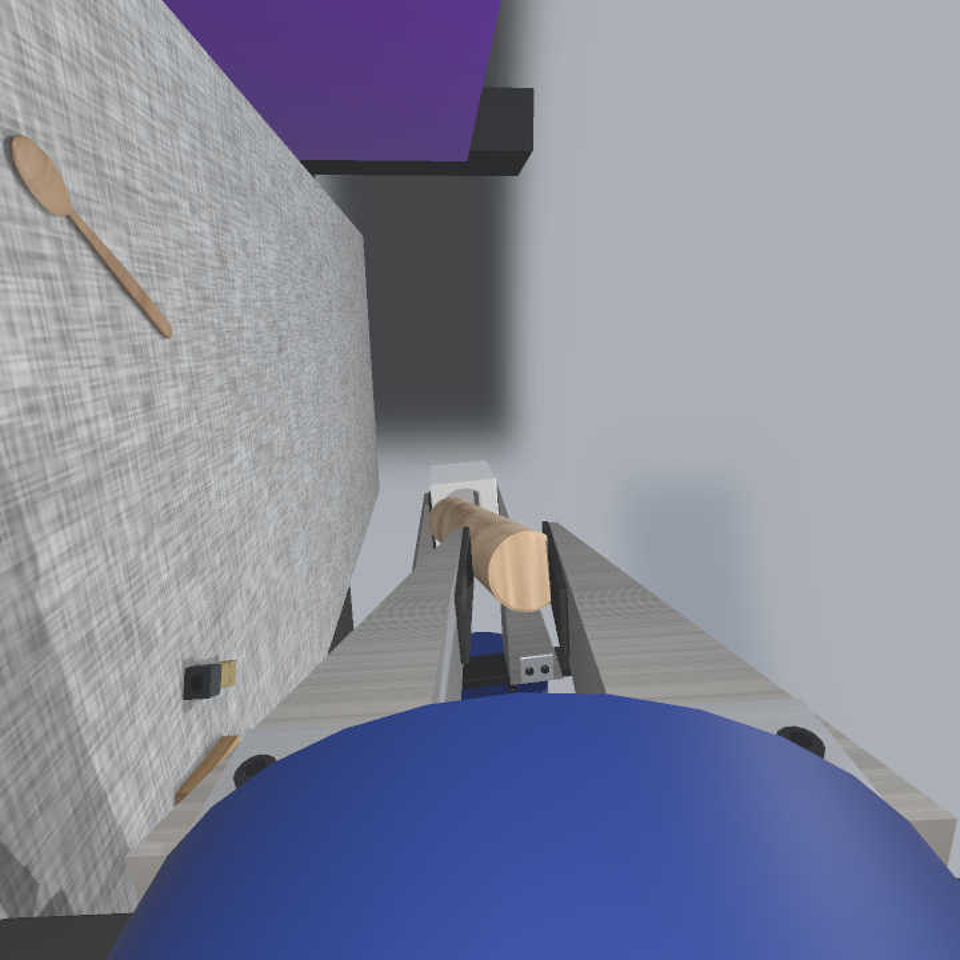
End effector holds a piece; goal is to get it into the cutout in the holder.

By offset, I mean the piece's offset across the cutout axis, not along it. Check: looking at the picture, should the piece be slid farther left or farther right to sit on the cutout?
Farther right
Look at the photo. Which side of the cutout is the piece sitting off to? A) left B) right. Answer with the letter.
A
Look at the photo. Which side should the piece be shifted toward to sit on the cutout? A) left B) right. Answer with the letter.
B
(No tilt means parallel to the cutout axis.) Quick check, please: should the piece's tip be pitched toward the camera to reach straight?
Yes
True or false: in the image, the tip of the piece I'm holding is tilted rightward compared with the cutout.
False
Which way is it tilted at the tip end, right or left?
left
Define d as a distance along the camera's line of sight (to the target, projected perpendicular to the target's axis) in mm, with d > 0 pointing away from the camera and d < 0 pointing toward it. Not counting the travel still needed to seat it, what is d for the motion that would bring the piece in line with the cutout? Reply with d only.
-1.4
